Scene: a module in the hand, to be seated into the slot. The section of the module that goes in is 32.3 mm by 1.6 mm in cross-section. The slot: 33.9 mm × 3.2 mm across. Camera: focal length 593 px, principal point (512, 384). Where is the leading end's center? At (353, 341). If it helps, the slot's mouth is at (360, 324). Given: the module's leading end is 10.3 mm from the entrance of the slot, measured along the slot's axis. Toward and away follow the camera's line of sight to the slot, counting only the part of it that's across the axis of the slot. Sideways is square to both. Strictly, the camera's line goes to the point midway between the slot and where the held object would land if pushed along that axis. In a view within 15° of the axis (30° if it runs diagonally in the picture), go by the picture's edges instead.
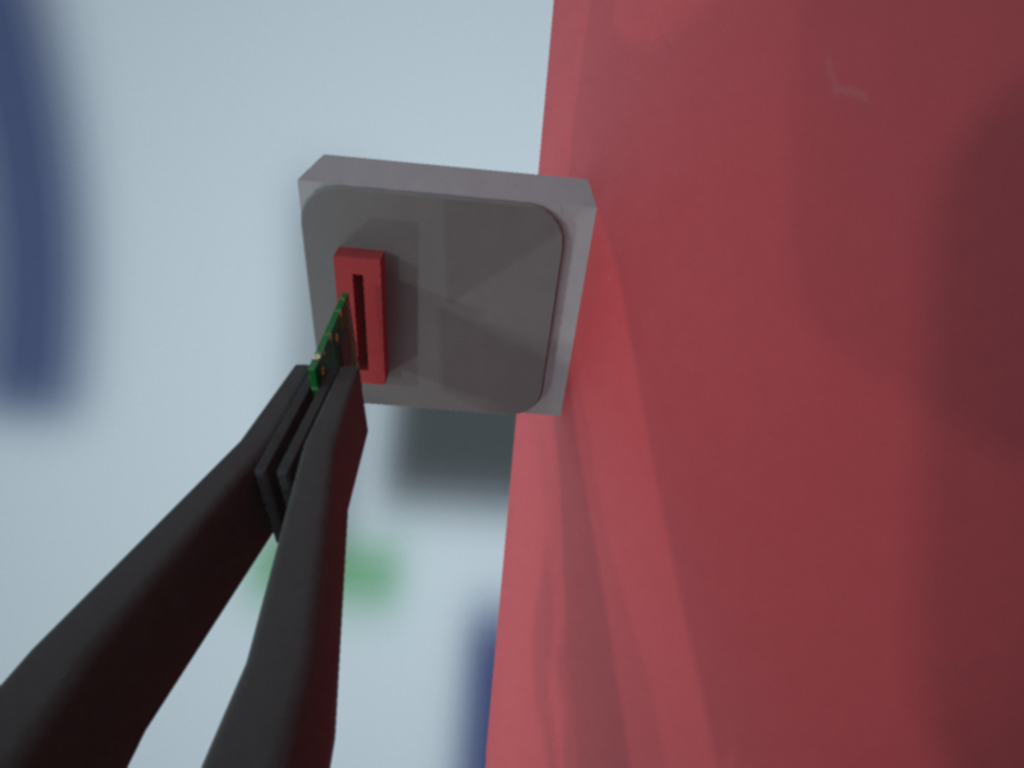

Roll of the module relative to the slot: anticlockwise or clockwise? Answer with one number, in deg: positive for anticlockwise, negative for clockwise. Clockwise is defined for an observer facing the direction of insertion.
3.7

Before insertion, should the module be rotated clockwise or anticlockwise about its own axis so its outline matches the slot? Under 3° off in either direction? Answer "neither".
clockwise

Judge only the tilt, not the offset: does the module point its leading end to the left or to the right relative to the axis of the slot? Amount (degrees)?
left, 2.1°

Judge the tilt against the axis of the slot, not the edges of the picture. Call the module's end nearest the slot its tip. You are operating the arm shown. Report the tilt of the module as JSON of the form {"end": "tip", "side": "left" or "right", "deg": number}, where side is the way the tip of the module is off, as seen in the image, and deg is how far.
{"end": "tip", "side": "left", "deg": 2.1}

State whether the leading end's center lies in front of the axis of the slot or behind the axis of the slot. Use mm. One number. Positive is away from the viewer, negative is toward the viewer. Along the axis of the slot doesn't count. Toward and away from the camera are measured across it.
0

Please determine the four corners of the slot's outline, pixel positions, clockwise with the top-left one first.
(352, 273), (363, 274), (368, 370), (359, 370)

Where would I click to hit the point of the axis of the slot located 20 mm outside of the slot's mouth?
(345, 360)

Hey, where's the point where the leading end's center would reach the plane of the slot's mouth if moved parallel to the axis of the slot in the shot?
(360, 324)

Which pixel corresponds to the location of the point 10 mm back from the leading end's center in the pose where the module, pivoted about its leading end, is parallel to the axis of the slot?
(344, 360)

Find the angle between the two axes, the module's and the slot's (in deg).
2.2°
